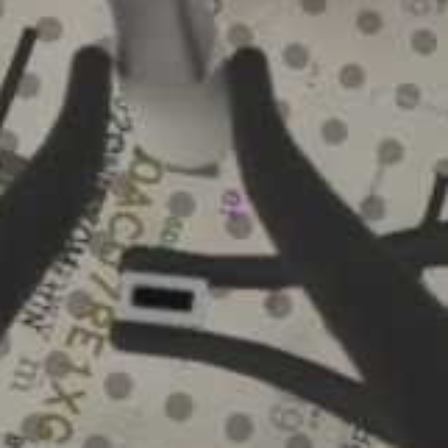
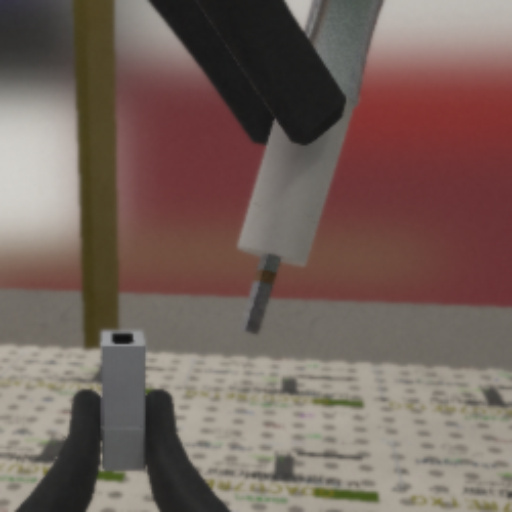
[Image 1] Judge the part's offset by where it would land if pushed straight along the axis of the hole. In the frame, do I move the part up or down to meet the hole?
down
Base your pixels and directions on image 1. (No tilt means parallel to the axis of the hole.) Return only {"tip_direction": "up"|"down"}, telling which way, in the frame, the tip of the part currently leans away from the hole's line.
{"tip_direction": "down"}
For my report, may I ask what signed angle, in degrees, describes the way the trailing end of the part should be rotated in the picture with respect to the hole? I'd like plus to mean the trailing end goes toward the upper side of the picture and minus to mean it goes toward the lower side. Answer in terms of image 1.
-16°
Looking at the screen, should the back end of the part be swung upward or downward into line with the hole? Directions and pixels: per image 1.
downward
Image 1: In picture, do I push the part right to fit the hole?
No
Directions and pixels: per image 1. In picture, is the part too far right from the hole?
Yes
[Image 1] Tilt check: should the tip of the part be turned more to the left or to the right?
left
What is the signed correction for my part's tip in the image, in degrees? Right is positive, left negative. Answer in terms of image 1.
-5°
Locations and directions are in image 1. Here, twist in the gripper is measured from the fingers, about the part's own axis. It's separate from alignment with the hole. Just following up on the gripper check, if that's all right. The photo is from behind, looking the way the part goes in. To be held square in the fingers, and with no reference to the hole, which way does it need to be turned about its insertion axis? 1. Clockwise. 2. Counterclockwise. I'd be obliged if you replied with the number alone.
2
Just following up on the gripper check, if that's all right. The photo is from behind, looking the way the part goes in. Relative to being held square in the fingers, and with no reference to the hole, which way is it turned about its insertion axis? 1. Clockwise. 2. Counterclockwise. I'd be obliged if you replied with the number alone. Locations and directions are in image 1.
1
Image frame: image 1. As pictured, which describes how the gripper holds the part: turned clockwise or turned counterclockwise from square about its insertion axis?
It's held turned clockwise from square.
